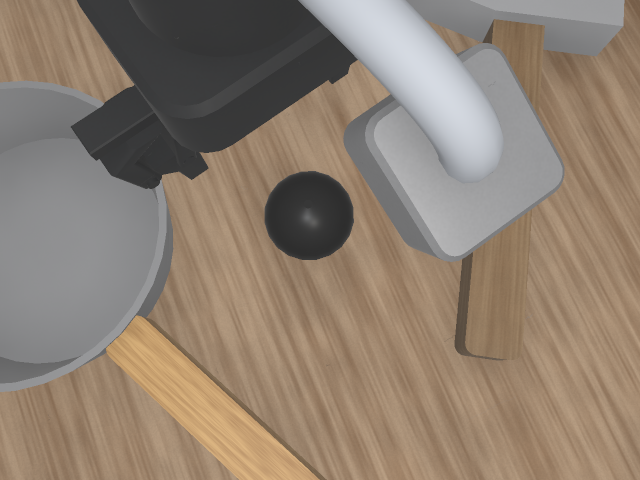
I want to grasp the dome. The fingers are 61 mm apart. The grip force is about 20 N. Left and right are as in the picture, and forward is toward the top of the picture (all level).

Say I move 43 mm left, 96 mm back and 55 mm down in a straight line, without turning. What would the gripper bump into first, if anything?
The pan
